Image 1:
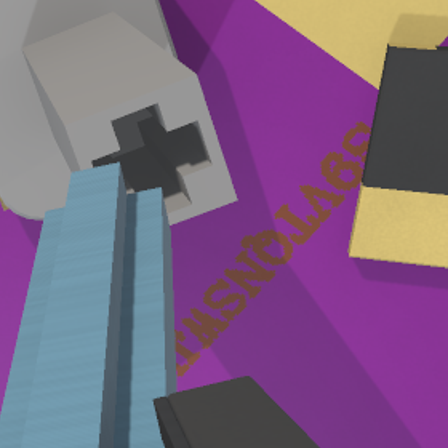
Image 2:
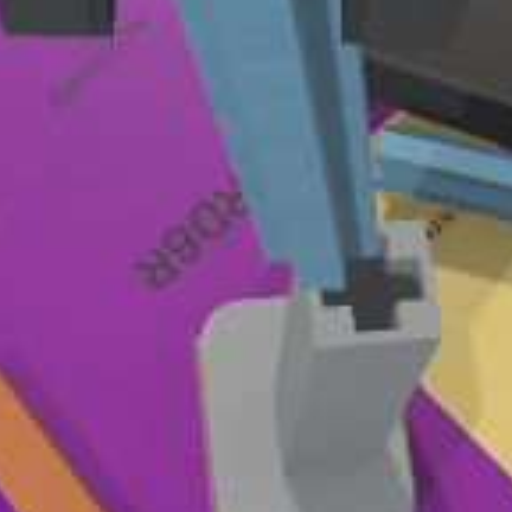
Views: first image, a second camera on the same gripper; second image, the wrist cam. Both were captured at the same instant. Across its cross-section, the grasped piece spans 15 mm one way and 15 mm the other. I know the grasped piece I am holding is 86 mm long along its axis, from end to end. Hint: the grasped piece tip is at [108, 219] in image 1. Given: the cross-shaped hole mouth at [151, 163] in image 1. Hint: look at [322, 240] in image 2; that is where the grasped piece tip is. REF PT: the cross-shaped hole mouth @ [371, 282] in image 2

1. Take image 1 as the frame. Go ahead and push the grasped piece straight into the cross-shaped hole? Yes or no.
No. Tilt the grasped piece's tail end 9° right and 5° up in the image, pivoting on its tip. Roll it 7° counterclockwise, as seen from its tail end. Move the grasped piece 8.2 mm right and 3.7 mm up in the image. Then push it straight in.

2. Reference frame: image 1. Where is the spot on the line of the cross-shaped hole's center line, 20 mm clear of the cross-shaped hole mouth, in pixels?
[178, 196]

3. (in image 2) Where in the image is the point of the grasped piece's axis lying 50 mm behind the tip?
[276, 33]

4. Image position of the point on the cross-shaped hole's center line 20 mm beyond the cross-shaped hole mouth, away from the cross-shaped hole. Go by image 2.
[390, 223]

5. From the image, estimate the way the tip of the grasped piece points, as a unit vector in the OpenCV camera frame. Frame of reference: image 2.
[0.11, 0.23, 0.97]

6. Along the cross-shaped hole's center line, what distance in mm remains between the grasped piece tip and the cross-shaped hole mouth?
17.2 mm

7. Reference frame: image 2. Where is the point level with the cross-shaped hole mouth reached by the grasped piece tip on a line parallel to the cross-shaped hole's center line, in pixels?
[311, 289]

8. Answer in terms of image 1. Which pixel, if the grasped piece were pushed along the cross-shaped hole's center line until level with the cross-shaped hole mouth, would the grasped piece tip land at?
[91, 188]

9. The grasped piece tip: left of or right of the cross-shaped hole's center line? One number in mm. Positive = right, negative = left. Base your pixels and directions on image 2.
-8.3

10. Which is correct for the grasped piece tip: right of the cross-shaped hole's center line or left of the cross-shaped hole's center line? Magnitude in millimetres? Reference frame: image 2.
Left, 8.3 mm
